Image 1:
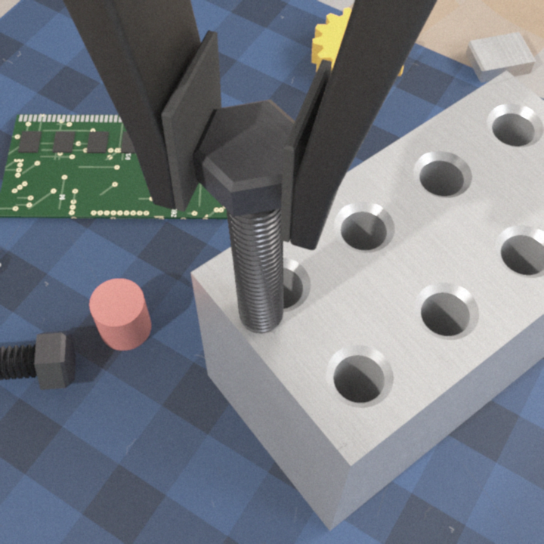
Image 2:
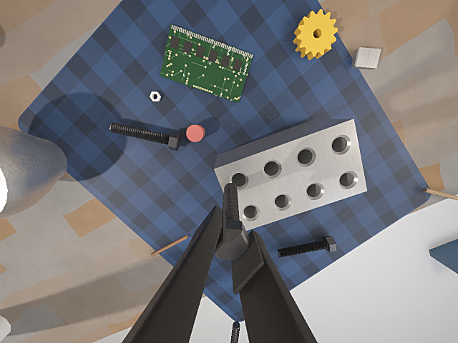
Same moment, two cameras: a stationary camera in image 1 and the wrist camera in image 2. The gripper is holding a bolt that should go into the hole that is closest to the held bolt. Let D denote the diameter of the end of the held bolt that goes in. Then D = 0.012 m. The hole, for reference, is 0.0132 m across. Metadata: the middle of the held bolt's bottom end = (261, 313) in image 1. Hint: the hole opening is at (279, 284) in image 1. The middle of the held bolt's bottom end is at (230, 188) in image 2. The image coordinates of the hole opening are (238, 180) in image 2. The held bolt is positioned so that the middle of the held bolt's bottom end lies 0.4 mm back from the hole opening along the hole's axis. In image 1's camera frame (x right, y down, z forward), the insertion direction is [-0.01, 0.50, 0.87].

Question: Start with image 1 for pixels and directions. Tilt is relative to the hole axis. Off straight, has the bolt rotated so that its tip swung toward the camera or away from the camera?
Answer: Away from the camera
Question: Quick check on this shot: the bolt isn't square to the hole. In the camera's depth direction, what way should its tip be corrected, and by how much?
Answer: Toward the camera, 3°
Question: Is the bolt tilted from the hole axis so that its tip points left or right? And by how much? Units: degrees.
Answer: Right, 1°
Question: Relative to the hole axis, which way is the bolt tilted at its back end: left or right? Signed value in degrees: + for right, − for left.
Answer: -1
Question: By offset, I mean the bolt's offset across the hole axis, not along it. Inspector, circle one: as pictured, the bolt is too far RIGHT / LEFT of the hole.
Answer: Left
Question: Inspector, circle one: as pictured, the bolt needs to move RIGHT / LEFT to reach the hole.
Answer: Right
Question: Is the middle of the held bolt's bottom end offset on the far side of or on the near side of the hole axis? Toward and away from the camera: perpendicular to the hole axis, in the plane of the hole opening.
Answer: Near side
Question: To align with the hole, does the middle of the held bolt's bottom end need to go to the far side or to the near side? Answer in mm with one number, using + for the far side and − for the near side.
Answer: 9.2
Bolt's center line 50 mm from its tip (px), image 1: (255, 216)
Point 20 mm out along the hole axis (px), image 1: (280, 245)
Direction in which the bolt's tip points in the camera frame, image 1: [0.01, 0.46, 0.89]
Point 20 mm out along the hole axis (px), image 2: (240, 188)
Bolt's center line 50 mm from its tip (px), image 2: (230, 218)
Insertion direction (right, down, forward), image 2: [-0.02, -0.26, 0.97]
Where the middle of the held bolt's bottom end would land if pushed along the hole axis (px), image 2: (230, 188)
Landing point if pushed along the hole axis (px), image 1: (261, 314)
